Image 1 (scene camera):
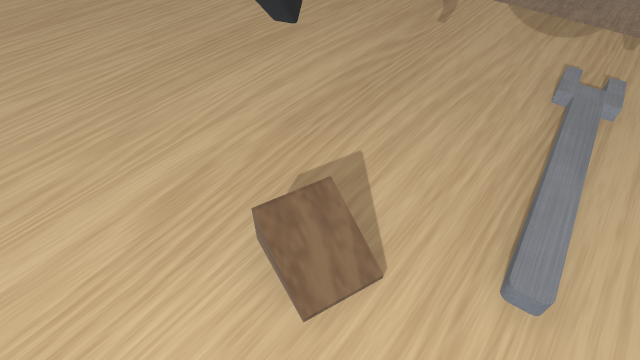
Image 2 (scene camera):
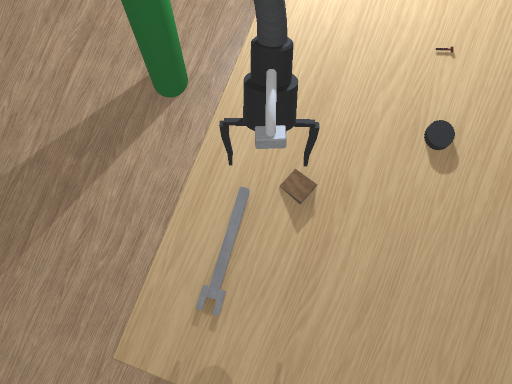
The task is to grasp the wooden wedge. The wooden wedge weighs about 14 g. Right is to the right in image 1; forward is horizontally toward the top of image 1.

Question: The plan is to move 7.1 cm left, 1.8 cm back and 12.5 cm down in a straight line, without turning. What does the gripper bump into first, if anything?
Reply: The table
